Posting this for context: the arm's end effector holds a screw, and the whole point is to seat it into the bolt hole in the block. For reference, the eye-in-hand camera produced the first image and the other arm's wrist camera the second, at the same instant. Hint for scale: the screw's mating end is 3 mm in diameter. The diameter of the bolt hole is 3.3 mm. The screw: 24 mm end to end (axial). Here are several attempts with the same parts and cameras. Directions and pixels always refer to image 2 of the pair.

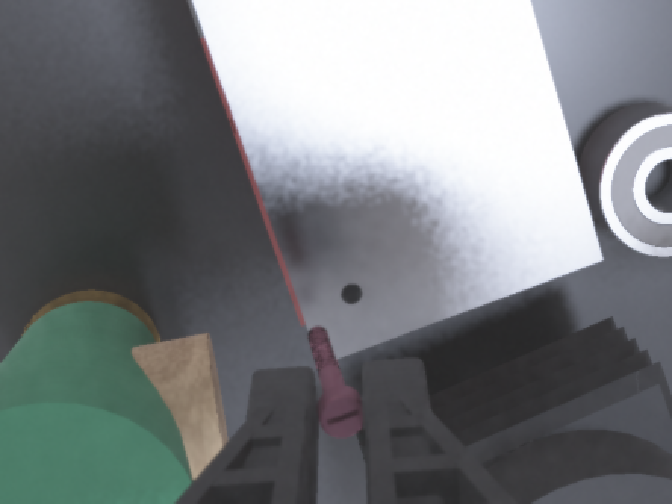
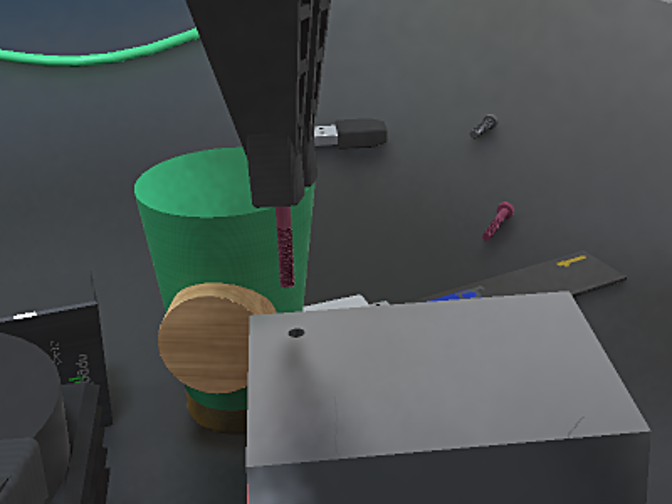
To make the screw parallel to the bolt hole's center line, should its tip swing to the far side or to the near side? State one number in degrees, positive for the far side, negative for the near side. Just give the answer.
0

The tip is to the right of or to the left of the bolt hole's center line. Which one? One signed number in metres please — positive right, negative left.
-0.0011

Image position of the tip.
(287, 284)

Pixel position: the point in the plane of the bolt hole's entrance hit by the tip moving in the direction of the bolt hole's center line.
(289, 315)

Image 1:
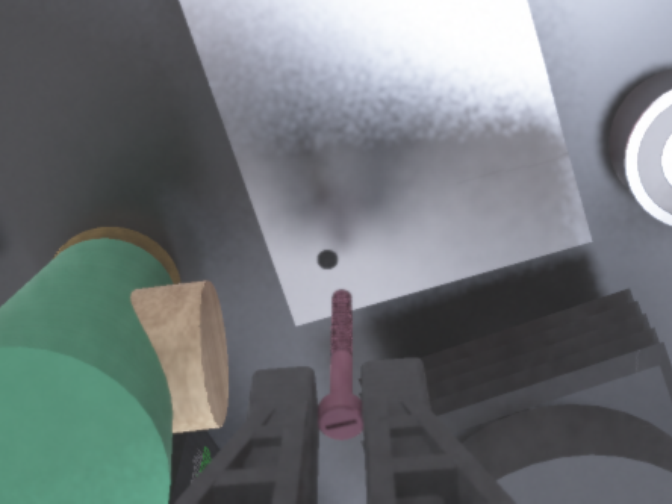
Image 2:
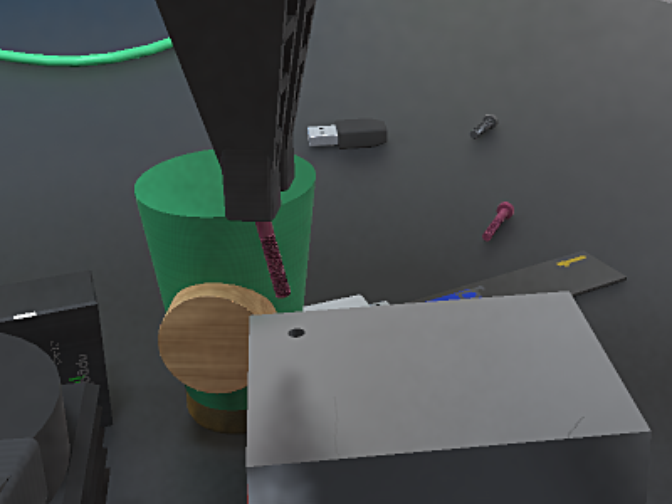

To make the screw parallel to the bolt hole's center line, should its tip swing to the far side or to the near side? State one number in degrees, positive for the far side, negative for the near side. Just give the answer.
4

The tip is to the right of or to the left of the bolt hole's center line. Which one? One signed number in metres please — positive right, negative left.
-0.0020

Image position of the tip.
(283, 294)

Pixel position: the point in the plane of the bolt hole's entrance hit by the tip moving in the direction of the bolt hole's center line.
(286, 338)

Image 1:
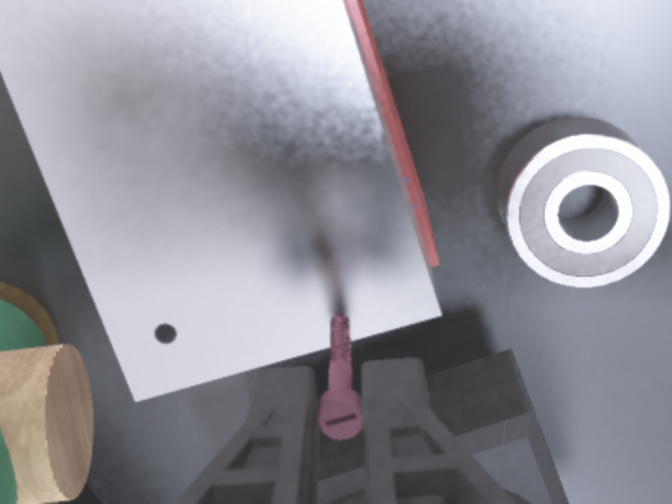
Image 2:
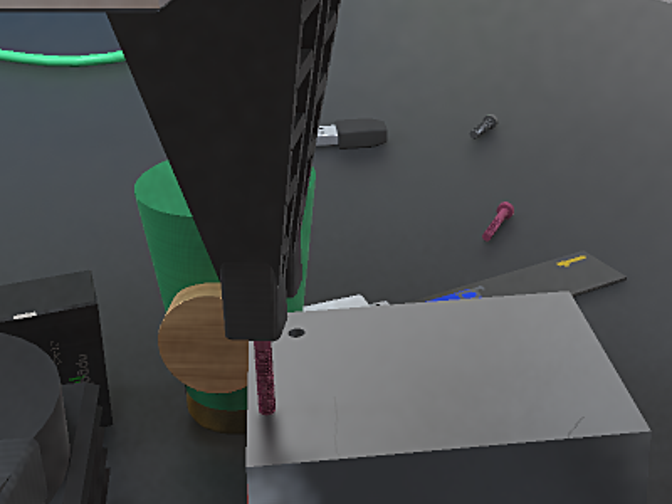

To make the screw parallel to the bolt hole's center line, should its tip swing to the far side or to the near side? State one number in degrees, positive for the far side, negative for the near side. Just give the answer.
0

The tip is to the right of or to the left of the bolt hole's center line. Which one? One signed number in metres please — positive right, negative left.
-0.0061

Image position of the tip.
(267, 410)

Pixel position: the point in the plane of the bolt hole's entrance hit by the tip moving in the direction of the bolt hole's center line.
(267, 411)

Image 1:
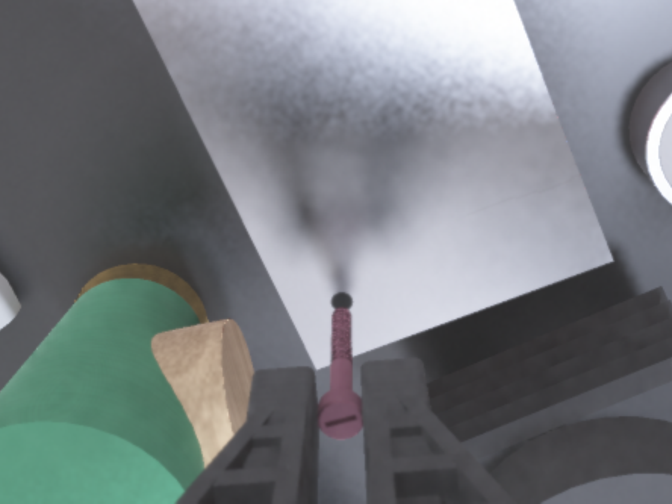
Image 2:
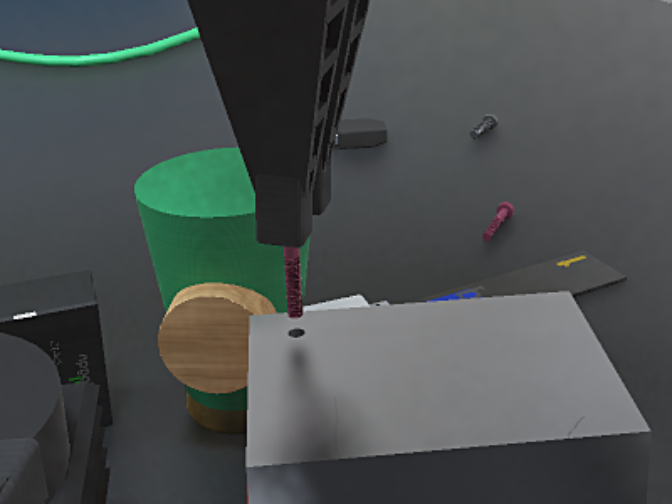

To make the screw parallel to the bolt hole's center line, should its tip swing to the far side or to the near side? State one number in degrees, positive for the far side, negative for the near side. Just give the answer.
0

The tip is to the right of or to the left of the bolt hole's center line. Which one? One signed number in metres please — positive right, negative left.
0.0000

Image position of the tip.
(295, 314)

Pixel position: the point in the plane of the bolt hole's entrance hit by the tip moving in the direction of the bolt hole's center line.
(296, 332)
